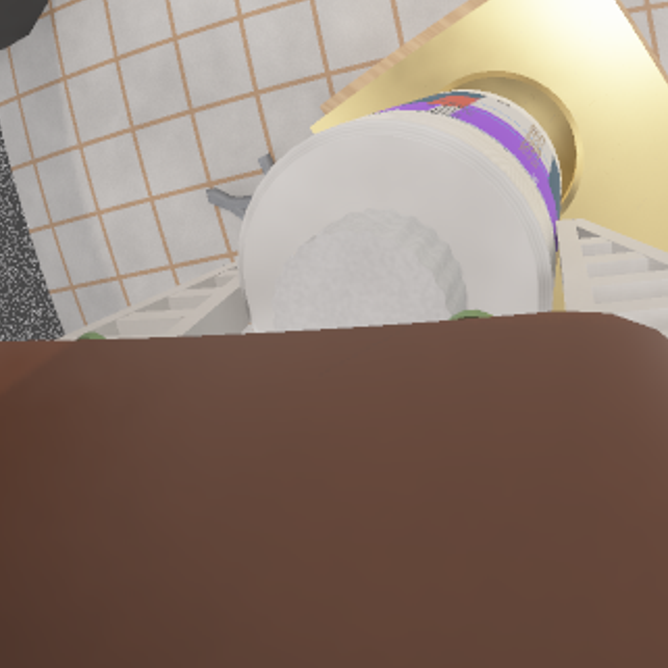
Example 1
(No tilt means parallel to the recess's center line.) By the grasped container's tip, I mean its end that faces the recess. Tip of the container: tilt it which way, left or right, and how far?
3° to the left
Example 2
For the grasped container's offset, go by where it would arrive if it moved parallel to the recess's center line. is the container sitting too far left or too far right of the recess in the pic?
too far left
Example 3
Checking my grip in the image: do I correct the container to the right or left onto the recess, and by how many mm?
Right, 5 mm
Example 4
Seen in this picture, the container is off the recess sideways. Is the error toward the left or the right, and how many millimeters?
Toward the left, 5 mm
